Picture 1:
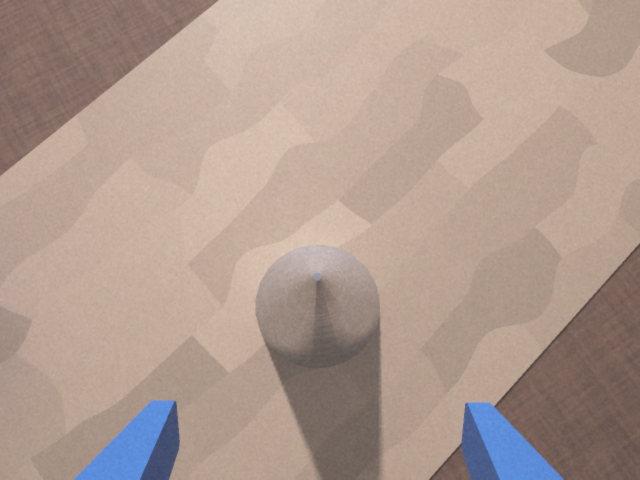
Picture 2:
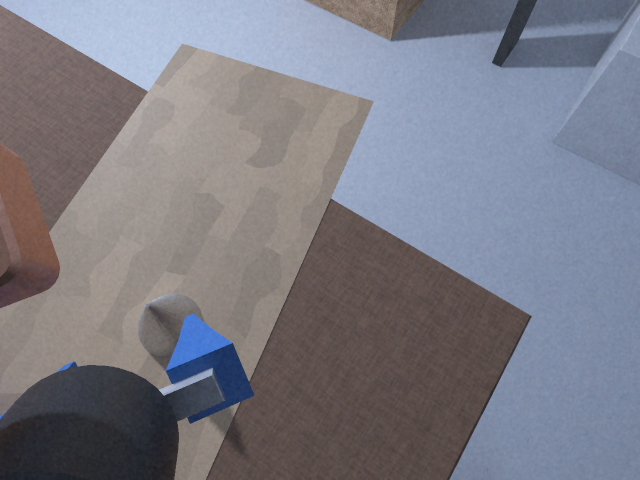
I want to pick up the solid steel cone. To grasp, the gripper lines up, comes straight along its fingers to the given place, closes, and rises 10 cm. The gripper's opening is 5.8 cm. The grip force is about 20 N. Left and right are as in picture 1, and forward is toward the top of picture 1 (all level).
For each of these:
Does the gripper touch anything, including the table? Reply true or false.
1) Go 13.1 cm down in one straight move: true
